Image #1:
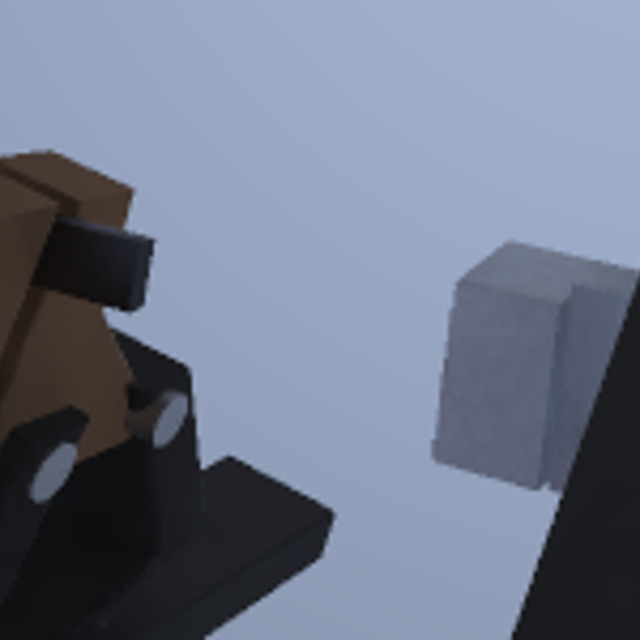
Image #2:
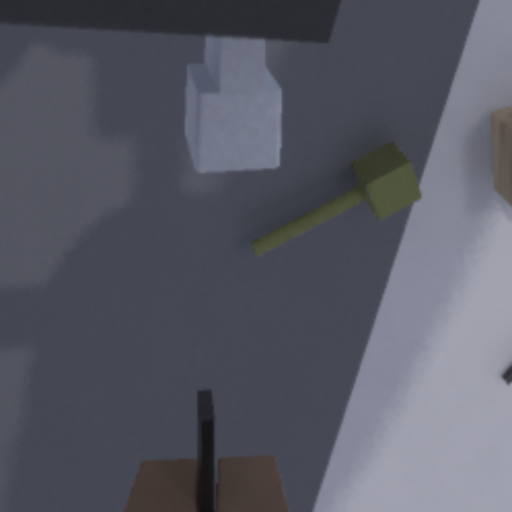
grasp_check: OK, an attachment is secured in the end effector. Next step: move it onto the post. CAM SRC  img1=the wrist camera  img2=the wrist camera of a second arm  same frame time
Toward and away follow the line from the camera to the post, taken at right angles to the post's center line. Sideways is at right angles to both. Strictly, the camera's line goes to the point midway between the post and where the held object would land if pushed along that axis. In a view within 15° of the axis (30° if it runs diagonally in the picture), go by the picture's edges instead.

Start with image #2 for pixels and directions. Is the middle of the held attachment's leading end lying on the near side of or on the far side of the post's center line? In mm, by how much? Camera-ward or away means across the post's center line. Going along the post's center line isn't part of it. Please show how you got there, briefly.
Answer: Image #2: leading end at [229, 150], post at [205, 404]
Image #1: leading end at [470, 345], post at [142, 275]
Let g be the gap along the axis, d the offset away from image #2's camera, and s the offset to the right in image #2
s ≈ 3.0 mm
In image #2 it looks 24.5 mm out along the axis: 0.85 g + 0.53 d - 0.01 s = 24.5
In image #1 it looks -1.4 mm across the axis (down is positive): -0.94 d - 0.35 s = -1.4
Solving: g = 28.6 mm, d = 0.4 mm
So: 0.4 mm to the far side
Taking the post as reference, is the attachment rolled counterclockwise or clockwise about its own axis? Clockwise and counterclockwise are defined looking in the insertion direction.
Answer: counterclockwise
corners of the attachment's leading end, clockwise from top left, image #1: [453, 279], [508, 236], [487, 406], [429, 465]
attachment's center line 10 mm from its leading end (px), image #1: [589, 376]
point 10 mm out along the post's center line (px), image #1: [243, 304]
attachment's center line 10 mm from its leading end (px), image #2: [232, 64]
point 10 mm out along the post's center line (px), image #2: [205, 316]
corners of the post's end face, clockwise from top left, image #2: [196, 390], [211, 389], [214, 419], [199, 421]
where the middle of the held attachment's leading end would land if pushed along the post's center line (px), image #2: [231, 400]
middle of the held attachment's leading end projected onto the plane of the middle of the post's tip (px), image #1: [168, 262]
